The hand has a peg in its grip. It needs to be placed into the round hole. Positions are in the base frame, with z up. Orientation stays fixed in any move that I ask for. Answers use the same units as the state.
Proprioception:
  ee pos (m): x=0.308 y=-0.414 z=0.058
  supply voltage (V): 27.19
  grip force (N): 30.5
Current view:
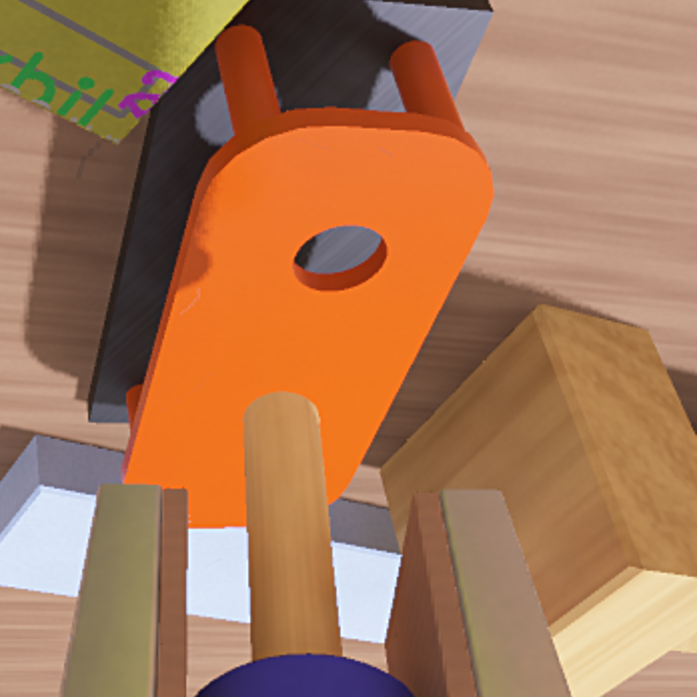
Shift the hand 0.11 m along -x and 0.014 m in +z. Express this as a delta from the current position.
x=-0.110 y=0.000 z=0.014

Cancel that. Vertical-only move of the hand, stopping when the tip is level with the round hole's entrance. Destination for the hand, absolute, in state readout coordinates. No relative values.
x=0.308 y=-0.414 z=0.042
